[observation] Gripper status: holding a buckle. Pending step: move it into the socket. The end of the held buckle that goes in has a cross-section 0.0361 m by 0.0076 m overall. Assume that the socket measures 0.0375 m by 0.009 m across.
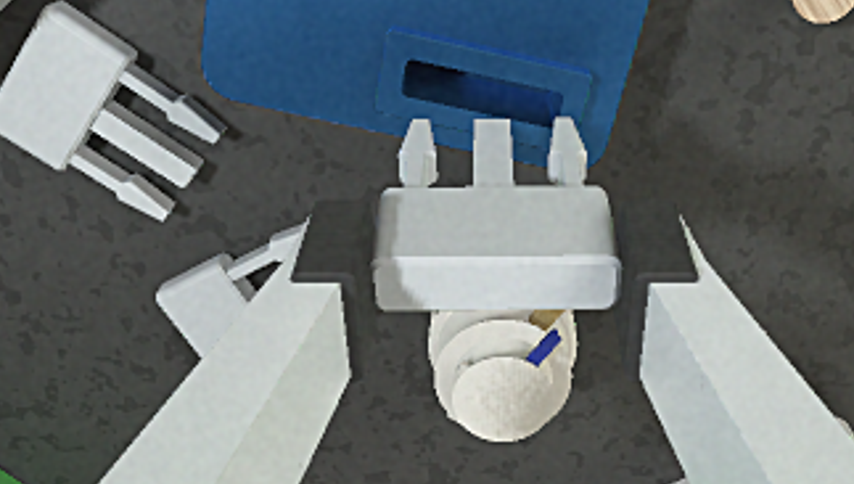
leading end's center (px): x=492, y=134
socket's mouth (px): x=482, y=94
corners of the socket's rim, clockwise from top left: x=406, y=58, x=565, y=93, x=555, y=129, x=399, y=95
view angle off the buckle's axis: 27 deg
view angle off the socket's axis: 16 deg
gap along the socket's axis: 29.2 mm
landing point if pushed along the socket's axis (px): x=492, y=94
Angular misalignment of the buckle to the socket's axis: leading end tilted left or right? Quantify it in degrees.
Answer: 1 deg left
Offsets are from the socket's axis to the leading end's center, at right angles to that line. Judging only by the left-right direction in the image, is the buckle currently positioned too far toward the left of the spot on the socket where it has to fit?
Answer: No
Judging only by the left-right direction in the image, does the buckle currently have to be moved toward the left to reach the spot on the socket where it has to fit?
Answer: Yes
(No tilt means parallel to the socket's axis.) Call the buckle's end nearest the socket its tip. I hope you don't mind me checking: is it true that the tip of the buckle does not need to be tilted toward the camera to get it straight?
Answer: Yes
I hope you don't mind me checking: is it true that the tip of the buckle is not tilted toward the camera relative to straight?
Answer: No
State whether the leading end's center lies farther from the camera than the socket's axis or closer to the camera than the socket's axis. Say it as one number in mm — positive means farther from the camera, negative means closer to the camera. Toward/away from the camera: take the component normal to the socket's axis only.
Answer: 0.0
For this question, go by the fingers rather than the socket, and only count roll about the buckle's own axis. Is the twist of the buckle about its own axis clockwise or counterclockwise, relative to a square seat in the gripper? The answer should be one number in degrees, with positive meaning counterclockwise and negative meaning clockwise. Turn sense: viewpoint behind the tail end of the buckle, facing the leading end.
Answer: 0
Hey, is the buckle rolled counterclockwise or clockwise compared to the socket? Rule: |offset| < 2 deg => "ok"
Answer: counterclockwise
